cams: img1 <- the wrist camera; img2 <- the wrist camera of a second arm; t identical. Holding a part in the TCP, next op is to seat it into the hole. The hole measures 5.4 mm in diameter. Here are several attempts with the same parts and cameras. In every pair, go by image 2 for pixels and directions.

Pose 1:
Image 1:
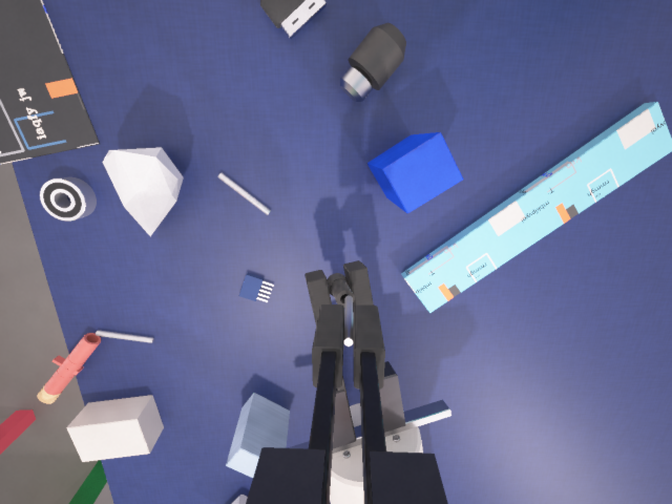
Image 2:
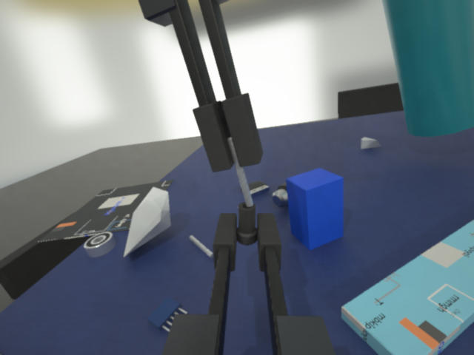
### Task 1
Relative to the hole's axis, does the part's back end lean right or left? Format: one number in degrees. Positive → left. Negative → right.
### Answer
+14
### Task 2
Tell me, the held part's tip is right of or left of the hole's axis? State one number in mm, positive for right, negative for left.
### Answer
+1.8
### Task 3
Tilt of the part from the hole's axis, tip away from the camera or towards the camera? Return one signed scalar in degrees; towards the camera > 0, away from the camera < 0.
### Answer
+1
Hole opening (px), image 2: (246, 206)
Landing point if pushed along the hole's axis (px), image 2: (250, 206)

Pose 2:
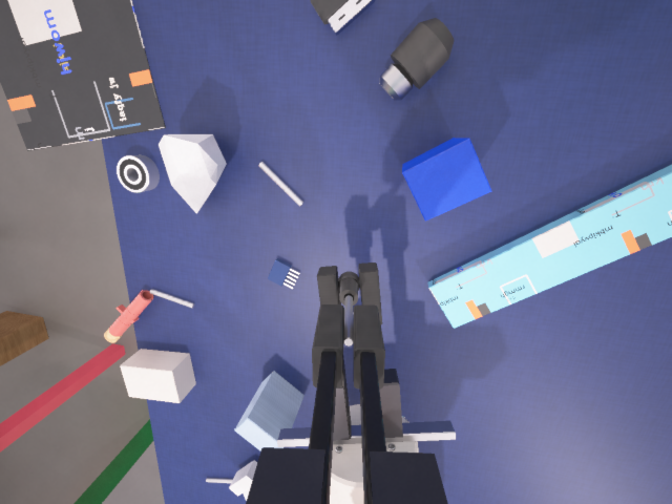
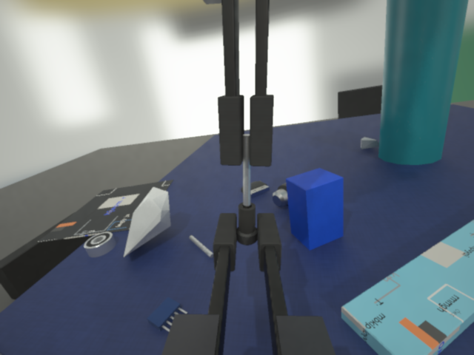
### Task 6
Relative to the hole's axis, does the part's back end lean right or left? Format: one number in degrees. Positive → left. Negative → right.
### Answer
0
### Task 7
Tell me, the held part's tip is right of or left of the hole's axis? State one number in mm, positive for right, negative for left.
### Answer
0.0
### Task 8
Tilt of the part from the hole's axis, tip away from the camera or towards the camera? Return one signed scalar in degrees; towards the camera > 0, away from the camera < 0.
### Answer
0
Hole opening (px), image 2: (246, 206)
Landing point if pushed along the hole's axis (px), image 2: (246, 206)
